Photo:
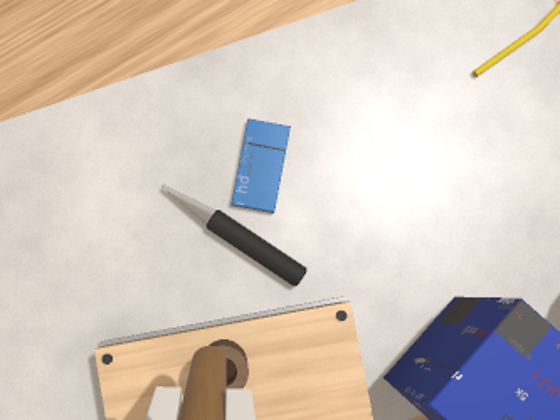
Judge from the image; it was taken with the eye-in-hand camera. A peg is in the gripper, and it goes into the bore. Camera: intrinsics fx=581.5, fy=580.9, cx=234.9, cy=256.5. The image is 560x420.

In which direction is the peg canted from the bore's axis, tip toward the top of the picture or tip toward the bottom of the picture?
up
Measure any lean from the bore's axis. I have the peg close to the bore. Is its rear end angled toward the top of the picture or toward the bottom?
Bottom
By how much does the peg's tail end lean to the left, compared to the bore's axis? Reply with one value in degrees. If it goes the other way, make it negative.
-0.7
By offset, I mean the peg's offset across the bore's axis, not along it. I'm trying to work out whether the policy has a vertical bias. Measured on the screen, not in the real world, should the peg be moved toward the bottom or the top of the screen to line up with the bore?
Bottom
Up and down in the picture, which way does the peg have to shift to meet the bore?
Down
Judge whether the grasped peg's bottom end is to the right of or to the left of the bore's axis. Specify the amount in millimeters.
left, 3.5 mm
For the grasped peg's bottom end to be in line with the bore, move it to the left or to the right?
right
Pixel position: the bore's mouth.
(222, 372)
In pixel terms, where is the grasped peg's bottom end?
(209, 362)
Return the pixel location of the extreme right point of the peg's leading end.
(226, 362)
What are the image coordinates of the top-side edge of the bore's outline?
(222, 357)
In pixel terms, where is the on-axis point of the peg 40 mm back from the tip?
(203, 405)
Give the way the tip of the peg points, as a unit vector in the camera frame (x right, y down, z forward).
[-0.01, -0.11, 0.99]
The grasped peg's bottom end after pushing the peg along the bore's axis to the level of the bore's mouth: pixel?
(213, 350)
